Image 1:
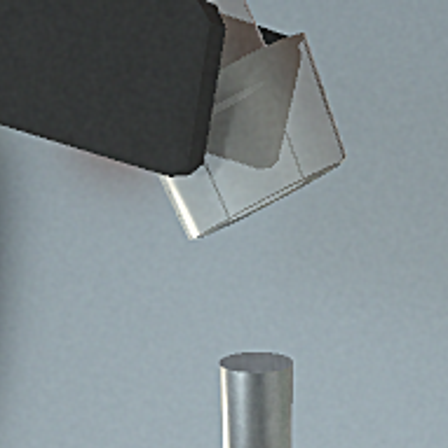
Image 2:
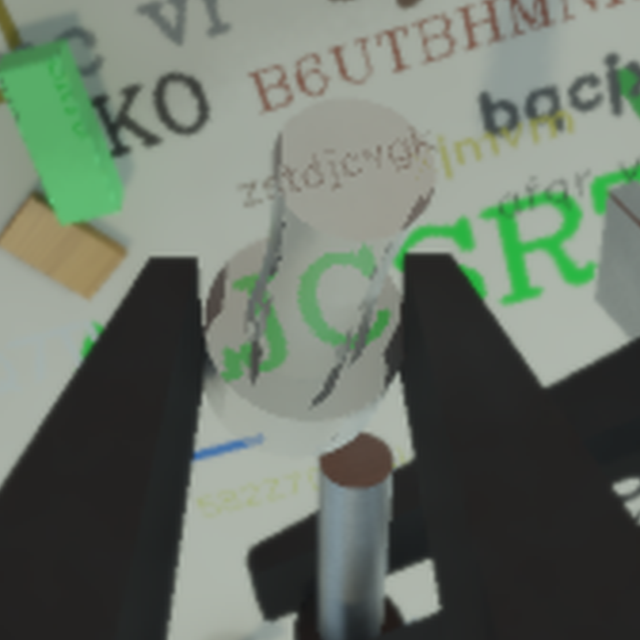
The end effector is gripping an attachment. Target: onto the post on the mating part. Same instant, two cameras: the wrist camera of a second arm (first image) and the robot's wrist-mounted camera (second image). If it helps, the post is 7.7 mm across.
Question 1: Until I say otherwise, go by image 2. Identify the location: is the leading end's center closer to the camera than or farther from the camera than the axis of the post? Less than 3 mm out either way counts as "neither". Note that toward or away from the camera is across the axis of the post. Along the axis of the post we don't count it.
neither

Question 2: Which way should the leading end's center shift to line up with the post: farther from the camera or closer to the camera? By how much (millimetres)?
farther, 1.1 mm

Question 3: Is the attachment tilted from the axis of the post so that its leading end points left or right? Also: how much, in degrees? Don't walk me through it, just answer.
left, 7.9°

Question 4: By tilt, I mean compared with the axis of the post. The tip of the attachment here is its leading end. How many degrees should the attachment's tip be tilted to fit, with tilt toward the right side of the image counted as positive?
7.9°

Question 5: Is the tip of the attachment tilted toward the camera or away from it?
away

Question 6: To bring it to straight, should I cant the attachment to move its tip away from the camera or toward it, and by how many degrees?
Tip toward the camera, 23.4°
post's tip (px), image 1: x=256, y=361
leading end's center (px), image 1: x=266, y=201
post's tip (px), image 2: x=356, y=459
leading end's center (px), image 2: x=293, y=367
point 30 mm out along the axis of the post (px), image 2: x=365, y=223
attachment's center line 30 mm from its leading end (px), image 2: x=343, y=202
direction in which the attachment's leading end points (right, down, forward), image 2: [-0.12, 0.40, 0.91]
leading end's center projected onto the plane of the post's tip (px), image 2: x=295, y=467
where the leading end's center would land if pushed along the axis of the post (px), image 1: x=267, y=346
